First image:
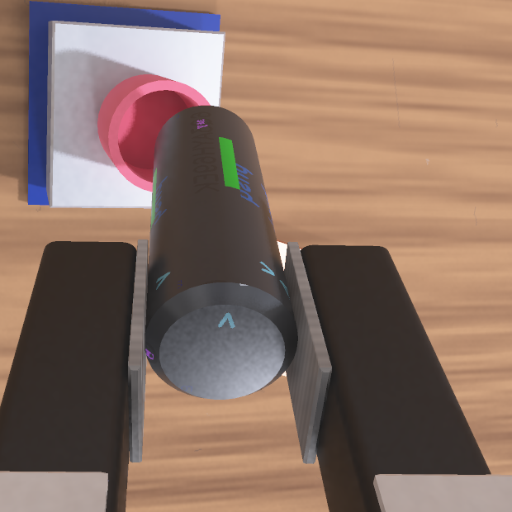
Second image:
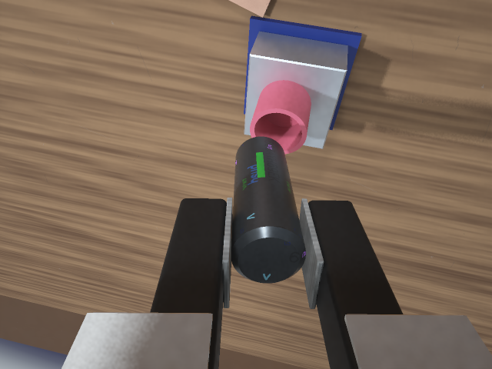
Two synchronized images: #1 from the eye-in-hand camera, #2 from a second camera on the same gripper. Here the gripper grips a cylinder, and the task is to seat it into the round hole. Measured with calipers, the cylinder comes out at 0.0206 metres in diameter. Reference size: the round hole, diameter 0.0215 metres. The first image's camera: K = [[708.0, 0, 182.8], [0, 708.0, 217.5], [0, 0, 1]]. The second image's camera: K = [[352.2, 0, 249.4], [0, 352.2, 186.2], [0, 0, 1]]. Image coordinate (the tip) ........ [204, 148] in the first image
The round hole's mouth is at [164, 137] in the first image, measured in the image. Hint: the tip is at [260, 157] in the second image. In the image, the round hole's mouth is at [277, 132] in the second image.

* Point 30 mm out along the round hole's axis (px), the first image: [196, 160]
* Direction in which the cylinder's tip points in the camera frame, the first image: [-0.01, -0.52, 0.85]
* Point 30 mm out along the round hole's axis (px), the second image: [266, 180]
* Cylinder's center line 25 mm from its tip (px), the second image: [262, 188]
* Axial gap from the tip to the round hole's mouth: 17 mm
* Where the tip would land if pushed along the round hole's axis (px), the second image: [267, 131]
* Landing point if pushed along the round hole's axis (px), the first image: [185, 136]
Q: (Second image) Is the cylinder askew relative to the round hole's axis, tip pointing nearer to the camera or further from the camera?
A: Further
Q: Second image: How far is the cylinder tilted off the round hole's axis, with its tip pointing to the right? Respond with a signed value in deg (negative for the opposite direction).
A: -9
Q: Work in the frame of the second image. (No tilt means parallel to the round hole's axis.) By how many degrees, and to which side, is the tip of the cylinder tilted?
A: 9° to the left
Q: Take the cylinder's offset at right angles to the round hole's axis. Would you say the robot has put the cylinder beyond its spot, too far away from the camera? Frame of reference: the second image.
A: Yes
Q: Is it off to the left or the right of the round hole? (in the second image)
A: left
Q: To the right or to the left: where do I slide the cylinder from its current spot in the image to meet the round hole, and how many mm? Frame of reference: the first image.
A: To the left, 5 mm
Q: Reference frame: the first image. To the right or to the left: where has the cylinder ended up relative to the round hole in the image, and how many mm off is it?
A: To the right, 5 mm
